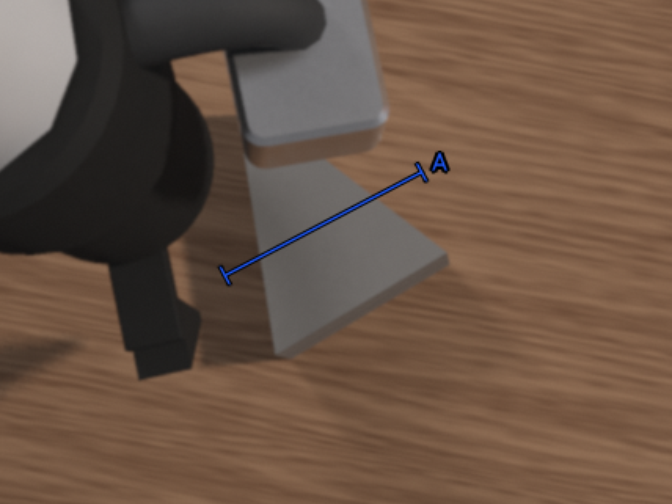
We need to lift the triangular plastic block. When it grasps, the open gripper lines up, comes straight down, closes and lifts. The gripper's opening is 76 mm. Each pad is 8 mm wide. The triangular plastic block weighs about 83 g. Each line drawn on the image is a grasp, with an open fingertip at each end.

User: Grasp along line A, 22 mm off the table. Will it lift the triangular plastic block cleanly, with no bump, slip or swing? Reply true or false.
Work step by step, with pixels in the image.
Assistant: Open fingertips: (224, 275) and (421, 172)
Way in: clear.
The fingers overlap it by 11 mm from their tips.
Width at the pads: 44 mm
Once gripped, the pads press on it about 20° from head-on.
Weight: about 83 g
Center of mass: (325, 239), 4 mm horizontally from the middle of where it's gripped
The pads can hold that.
Answer: true
